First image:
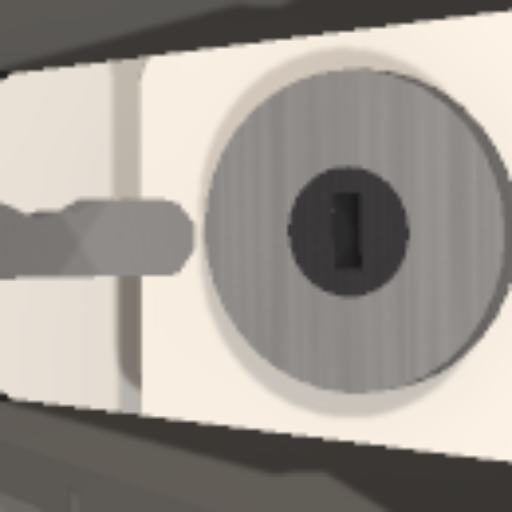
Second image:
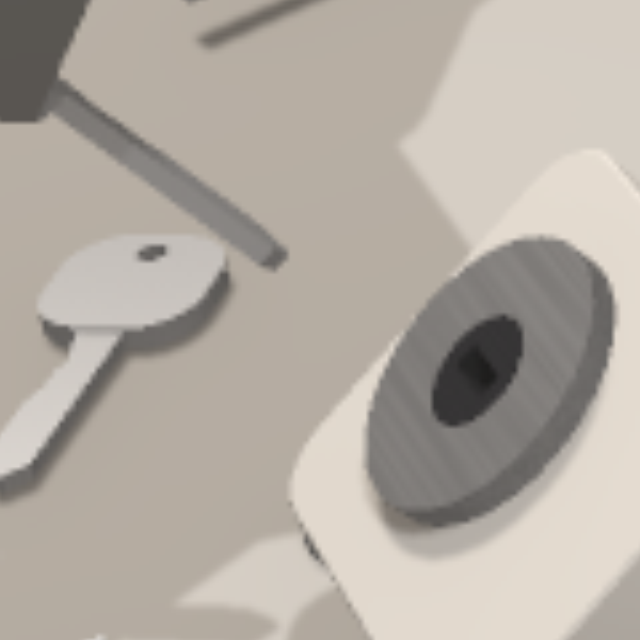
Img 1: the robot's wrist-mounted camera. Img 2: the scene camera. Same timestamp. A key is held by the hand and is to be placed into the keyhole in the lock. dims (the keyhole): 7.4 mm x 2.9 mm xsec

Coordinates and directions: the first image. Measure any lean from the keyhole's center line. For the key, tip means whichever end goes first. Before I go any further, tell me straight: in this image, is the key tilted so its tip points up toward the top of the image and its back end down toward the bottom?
No

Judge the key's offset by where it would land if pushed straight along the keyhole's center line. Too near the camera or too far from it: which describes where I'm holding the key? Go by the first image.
Too far from it.

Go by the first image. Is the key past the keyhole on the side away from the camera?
Yes

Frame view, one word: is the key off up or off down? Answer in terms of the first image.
up

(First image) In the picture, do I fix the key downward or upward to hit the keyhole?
Fix it downward in the picture.
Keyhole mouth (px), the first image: [347, 231]
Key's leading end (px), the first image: [184, 236]
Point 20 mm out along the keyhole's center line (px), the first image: [246, 240]
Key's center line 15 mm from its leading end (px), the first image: [92, 236]
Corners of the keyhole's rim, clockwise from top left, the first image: [333, 193], [361, 193], [361, 270], [334, 269]
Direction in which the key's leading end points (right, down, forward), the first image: [0.65, 0.00, 0.76]
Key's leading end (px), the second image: [279, 259]
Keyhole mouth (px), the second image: [477, 370]
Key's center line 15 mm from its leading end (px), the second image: [169, 177]
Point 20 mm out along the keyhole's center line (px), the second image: [341, 269]
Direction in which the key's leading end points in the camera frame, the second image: [0.66, 0.61, 0.45]
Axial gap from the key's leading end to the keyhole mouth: 25.9 mm
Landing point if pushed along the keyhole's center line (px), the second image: [456, 390]
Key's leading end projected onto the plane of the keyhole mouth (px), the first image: [320, 225]

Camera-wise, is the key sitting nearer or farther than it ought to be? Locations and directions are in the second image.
farther
